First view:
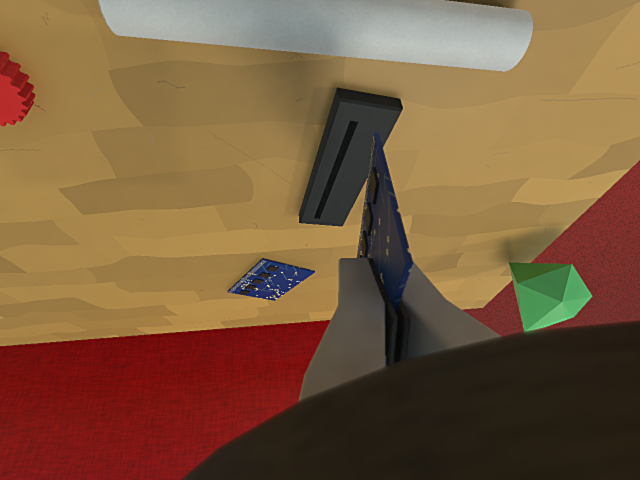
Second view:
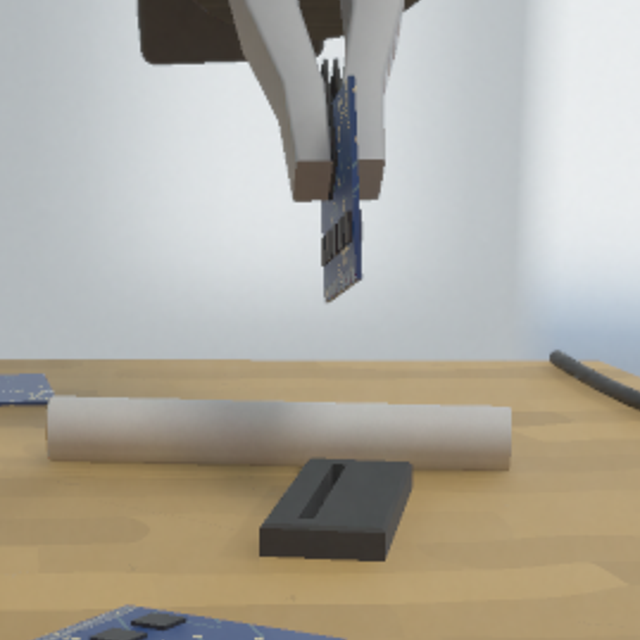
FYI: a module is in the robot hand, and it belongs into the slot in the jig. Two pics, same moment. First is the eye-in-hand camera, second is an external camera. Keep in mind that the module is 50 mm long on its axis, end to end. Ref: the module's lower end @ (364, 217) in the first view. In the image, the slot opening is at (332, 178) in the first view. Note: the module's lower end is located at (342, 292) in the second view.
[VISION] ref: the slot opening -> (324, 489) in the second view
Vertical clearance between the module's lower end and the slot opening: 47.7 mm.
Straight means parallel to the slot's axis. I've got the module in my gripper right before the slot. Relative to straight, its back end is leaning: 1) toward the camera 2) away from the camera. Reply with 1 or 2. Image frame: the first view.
1
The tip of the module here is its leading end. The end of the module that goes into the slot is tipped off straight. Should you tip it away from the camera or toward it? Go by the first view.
toward
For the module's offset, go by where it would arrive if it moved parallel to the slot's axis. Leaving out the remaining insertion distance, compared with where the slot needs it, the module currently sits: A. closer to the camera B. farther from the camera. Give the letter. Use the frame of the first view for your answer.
A
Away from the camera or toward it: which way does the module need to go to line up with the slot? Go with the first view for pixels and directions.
away
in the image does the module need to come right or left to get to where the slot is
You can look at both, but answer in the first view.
left
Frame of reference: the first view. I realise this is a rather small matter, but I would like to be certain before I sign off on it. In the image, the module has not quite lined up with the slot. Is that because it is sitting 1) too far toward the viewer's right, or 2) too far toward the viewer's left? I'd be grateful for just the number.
1
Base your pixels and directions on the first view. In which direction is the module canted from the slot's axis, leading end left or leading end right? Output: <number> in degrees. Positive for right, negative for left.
1
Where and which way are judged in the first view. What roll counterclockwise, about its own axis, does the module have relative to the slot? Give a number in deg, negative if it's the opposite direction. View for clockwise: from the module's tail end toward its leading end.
13
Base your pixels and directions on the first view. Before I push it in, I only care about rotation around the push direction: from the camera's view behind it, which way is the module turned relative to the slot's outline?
Counterclockwise
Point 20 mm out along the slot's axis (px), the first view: (335, 208)
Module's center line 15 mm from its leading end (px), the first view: (368, 247)
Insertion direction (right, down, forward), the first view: [-0.06, -0.85, 0.52]
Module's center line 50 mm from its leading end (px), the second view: (335, 103)
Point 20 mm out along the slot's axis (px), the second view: (325, 412)
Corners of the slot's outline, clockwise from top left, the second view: (332, 464), (346, 464), (314, 519), (297, 518)
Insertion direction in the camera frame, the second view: [-0.02, 0.98, 0.20]
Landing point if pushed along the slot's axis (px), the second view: (338, 468)
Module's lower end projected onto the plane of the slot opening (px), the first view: (350, 133)
